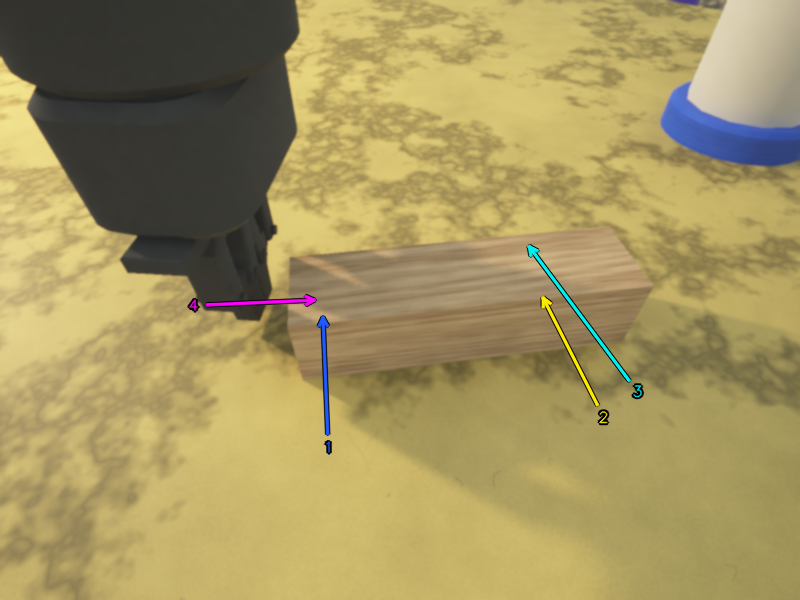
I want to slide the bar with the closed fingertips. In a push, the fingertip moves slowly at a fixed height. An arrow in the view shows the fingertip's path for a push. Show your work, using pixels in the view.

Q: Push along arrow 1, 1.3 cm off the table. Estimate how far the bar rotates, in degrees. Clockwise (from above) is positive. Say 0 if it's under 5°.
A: Center of mass: [461, 300]
Path: [327, 433] to [322, 317]
Looking along the push, its line passes 5.5 cm left of the center of mass.
Pushing on the left turns it clockwise.
Answer: 25
